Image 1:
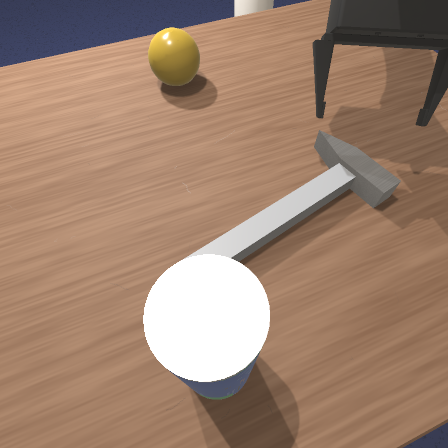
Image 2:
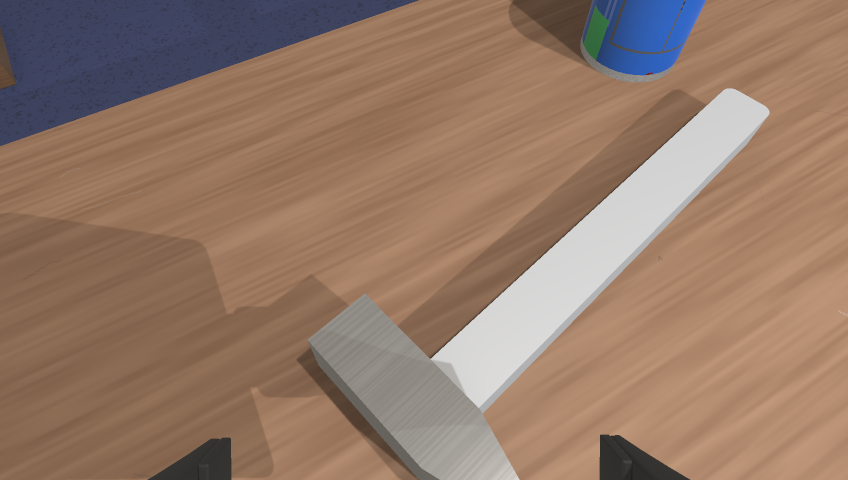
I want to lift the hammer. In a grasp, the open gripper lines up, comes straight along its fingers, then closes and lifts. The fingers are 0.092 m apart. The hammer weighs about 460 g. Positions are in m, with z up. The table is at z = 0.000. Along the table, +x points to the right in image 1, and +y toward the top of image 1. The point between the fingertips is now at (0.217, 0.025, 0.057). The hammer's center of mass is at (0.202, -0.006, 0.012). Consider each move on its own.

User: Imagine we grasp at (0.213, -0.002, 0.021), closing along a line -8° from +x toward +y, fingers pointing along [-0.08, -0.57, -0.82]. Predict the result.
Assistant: It slips out of the fingers as they lift.

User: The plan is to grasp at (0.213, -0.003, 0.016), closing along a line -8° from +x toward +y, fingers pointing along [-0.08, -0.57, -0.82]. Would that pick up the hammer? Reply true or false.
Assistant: false

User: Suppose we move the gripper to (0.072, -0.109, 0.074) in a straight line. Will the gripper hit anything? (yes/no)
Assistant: no

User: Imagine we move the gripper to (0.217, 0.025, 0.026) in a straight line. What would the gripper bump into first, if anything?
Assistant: Nothing

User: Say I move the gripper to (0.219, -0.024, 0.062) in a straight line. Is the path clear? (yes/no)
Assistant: yes
